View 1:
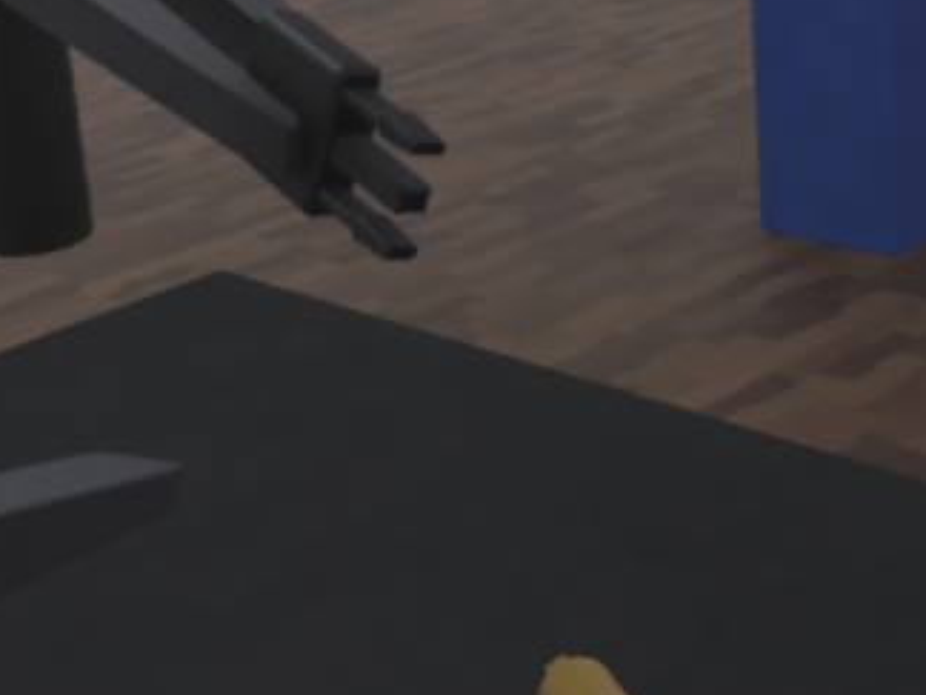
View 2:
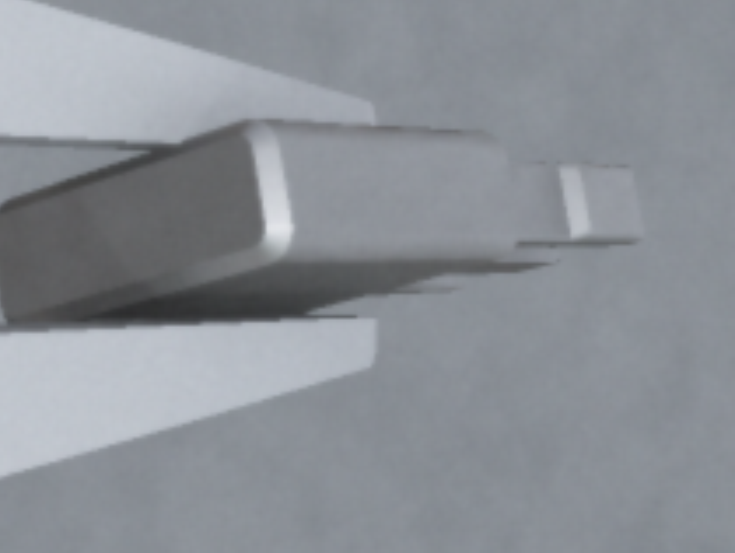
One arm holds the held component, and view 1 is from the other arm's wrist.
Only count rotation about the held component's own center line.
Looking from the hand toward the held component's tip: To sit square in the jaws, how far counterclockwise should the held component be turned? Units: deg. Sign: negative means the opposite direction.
-13
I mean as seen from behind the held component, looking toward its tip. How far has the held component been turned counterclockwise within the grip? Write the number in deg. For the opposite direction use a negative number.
13
